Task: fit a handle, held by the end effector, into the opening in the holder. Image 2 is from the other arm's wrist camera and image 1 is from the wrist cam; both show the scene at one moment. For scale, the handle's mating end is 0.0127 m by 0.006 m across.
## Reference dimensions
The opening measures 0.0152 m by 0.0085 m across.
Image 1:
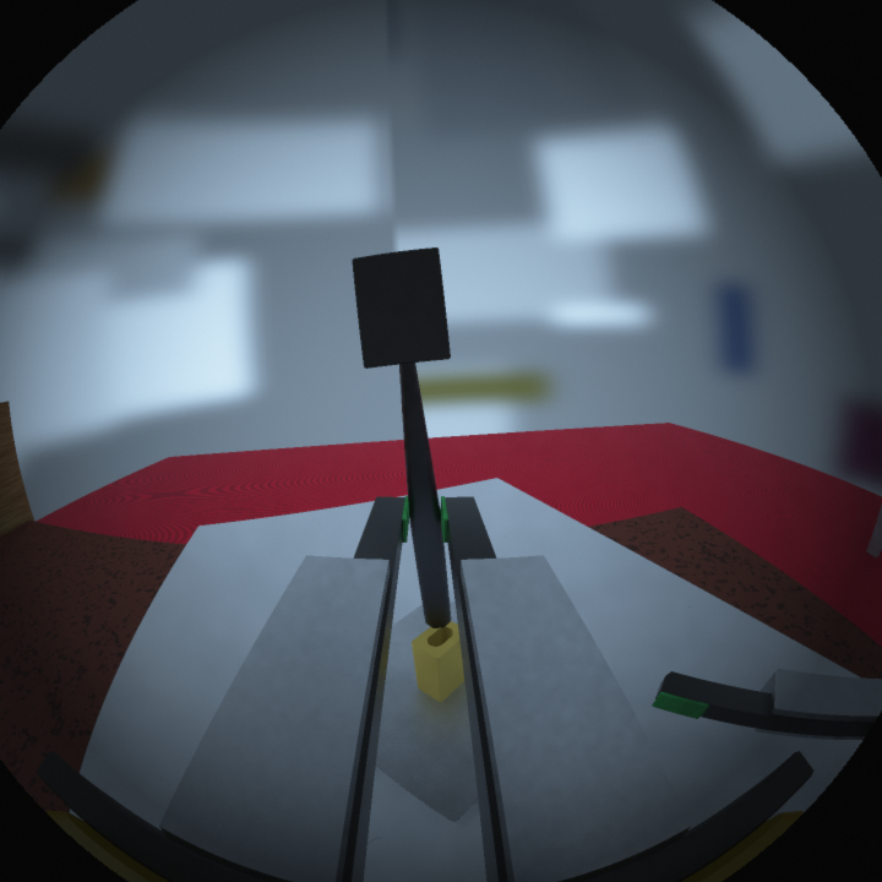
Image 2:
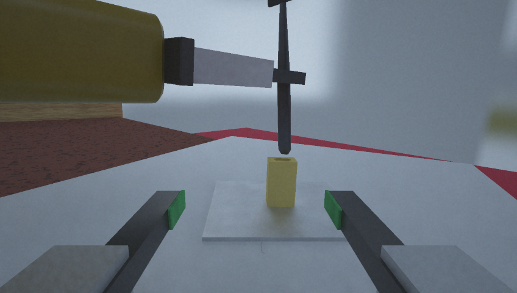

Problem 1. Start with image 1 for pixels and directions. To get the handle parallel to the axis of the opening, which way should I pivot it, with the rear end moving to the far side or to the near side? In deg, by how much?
3 deg to the far side
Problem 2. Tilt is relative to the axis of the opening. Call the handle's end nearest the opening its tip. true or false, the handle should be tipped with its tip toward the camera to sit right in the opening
true
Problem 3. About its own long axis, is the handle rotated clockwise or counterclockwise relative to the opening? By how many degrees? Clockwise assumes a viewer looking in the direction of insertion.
49 deg clockwise
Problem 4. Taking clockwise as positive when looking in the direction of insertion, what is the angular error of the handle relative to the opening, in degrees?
49°
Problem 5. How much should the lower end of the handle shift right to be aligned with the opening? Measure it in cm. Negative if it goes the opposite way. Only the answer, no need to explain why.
0.05
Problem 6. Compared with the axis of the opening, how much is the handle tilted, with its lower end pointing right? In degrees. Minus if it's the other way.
2
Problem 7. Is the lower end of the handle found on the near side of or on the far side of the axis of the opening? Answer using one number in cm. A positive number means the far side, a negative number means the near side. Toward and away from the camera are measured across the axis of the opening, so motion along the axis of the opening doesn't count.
0.37
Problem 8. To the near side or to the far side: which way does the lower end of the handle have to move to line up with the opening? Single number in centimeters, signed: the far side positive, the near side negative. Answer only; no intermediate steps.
-0.37
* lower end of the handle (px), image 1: [438, 625]
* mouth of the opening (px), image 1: [440, 636]
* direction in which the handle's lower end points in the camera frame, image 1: [0.11, 0.96, 0.27]
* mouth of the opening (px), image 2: [282, 159]
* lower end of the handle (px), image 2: [284, 153]
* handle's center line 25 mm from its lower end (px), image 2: [284, 125]
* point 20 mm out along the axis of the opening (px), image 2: [283, 136]
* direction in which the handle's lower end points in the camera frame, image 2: [0.03, 0.98, 0.22]
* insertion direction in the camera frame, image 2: [-0.03, 0.98, 0.21]
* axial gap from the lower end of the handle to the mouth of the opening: 0.45 cm
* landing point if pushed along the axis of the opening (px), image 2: [284, 158]
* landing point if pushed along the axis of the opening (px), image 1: [439, 631]
